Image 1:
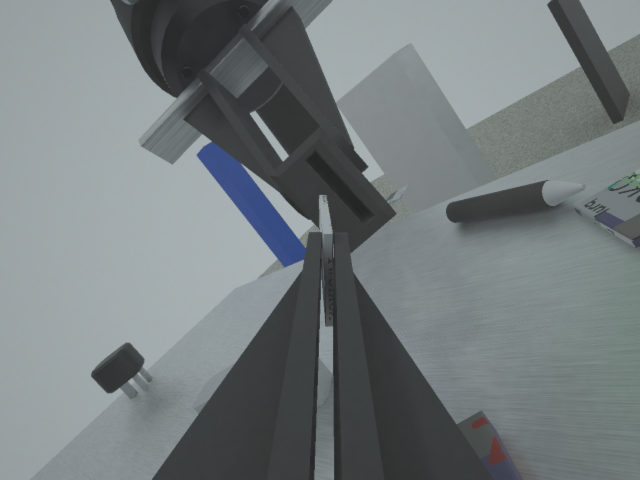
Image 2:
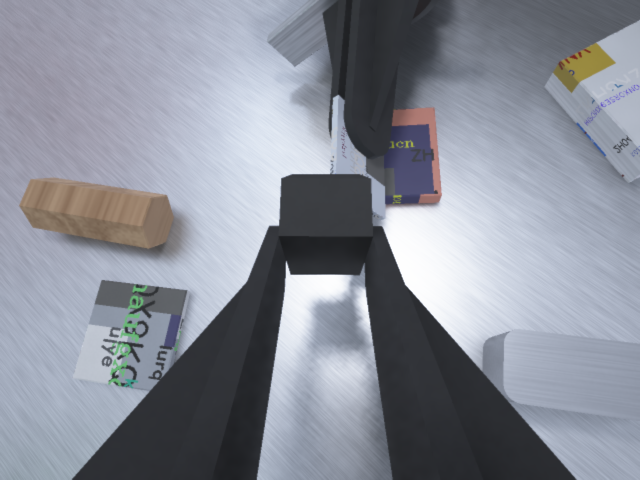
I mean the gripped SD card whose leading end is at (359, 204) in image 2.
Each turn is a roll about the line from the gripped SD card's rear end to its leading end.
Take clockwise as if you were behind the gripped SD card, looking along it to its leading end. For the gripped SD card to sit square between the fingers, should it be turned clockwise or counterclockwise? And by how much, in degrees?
clockwise, 2 degrees

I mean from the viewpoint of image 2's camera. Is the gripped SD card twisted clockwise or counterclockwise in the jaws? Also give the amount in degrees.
clockwise, 2 degrees

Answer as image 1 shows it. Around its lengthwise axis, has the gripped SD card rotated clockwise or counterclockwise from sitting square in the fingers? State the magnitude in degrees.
counterclockwise, 2 degrees

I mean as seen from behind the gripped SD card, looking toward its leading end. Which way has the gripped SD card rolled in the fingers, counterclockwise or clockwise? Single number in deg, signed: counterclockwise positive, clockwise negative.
2
